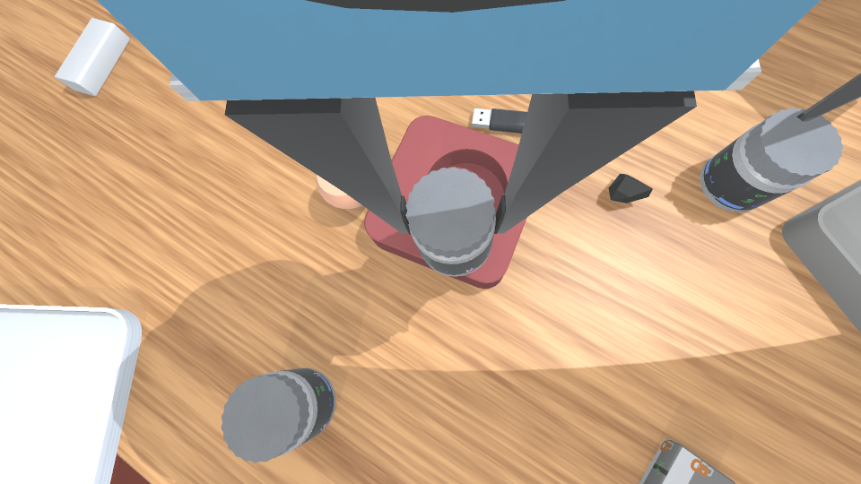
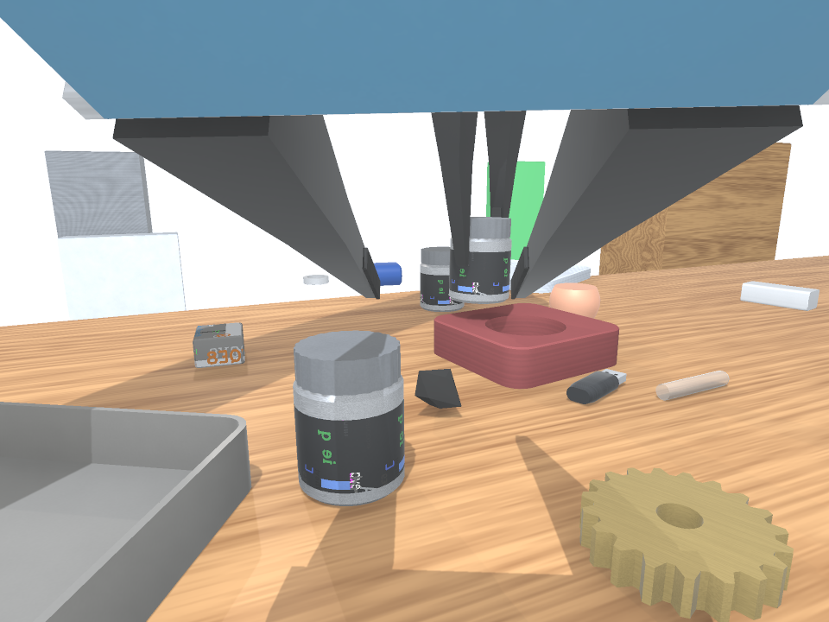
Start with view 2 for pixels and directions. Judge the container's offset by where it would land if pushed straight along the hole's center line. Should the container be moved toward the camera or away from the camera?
toward the camera
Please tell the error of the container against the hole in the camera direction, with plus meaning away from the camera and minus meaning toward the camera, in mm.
+23 mm
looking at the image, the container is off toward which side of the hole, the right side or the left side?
the left side
